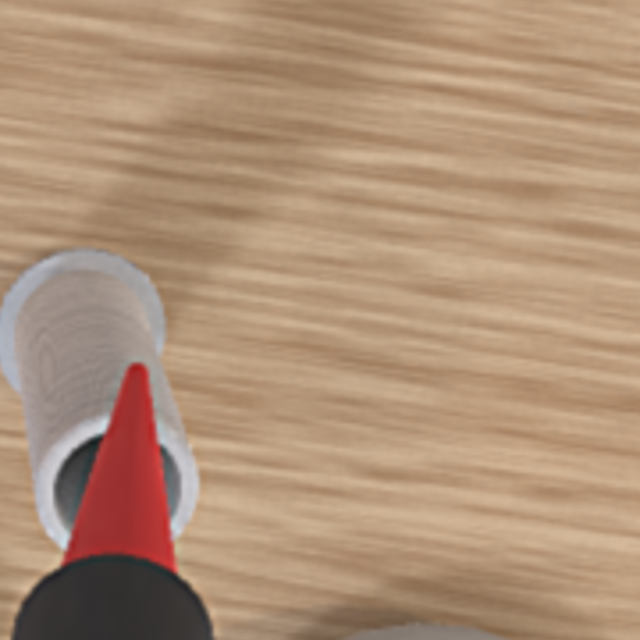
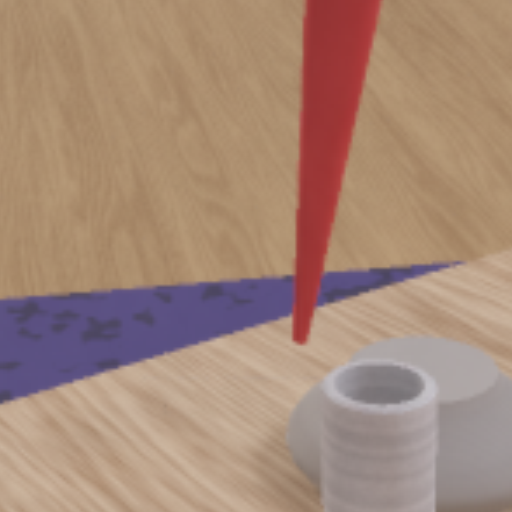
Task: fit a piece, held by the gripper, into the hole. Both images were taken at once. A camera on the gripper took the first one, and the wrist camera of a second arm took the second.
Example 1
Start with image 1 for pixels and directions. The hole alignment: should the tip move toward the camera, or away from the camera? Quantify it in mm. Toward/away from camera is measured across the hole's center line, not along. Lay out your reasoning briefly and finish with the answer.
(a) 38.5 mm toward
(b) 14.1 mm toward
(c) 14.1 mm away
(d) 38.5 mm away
Image 1: tip at (136, 373), hole at (117, 491)
Image 2: tip at (299, 340), hole at (379, 383)
Let g be the gap along the axis, d the offset away from image 1's camera, and s the offset to the right in image 1
s ≈ 4.2 mm
In image 1 it looks -9.2 mm out along the axis: 0.36 g + 0.93 d - 0.03 s = -9.2
In image 2 it looks 5.0 mm out along the axis: 0.89 g + 0.41 d + 0.19 s = 5.0
Solving: g = 11.2 mm, d = -14.1 mm
=> c
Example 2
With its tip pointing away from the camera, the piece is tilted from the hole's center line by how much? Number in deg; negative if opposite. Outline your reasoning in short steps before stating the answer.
If it were straight, the piece would be seen about 18° from end-on
It's seen about 20° from end-on
Its rear end leans 20 - 18 = 2° away from the camera, so its tip points toward the camera
=> -2
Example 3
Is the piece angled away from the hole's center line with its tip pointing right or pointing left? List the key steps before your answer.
Tip at (136, 373)
30 mm back along its center line: (123, 518)
If it were straight, that would be at (174, 499)
The difference has a component of 54.6 px left
At about 14.17 px/mm, that's 54.6 / 14.17 = 3.9 mm
Its rear end leans asin(3.9 / 30) = 7° that way, so its tip points right
=> Right
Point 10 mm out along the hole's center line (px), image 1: (126, 531)
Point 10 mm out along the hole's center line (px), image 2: (379, 314)
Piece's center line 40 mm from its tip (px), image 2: (338, 36)
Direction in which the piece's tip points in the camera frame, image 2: [-0.07, 0.93, 0.37]
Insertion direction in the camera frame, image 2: [0.05, 0.95, 0.32]
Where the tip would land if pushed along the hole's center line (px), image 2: (300, 422)
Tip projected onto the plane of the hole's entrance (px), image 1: (125, 334)
